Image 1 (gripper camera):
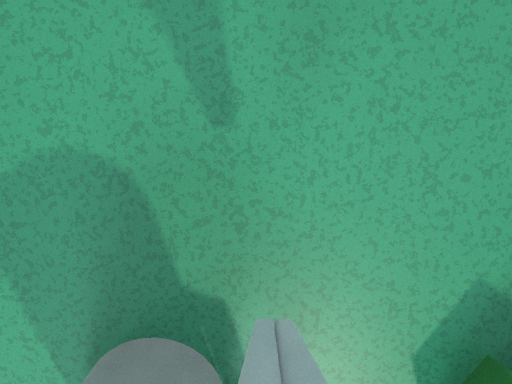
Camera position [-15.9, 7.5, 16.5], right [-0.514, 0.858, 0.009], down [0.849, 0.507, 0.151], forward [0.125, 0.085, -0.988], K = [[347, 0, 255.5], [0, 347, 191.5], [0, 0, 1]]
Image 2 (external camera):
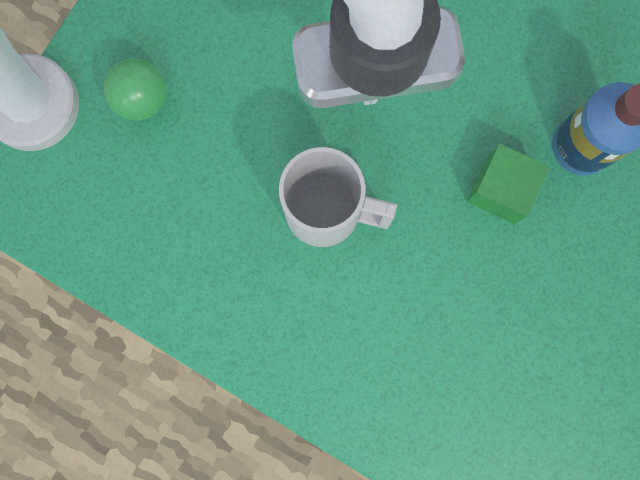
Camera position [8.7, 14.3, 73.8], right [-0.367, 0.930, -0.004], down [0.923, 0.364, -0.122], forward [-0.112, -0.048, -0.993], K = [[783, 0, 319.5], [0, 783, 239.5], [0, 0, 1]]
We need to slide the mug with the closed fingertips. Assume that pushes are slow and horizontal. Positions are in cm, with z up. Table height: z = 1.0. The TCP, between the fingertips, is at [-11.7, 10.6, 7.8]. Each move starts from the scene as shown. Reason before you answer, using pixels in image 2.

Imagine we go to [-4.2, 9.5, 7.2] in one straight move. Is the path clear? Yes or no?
Path of the gripper's tip: [369, 99] to [325, 175]
Height above the table: 6.8 cm to 6.2 cm
After 4.9 cm, a finger hits the mug at [333, 149].
Answer: No

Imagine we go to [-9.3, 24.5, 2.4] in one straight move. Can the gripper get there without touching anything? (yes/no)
Path of the gripper's tip: [369, 99] to [496, 194]
Height above the table: 6.8 cm to 1.4 cm
After 12.0 cm, a finger hits the plastic cube at [486, 174].
Answer: no

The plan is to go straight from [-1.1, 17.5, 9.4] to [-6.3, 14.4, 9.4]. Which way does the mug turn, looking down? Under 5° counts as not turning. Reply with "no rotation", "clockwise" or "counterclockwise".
Center of mass: [329, 203]
Path: [402, 238] to [389, 169]
Looking along the push, its line passes 5.3 cm right of the center of mass.
Pushing on the right turns it counterclockwise.
Answer: counterclockwise
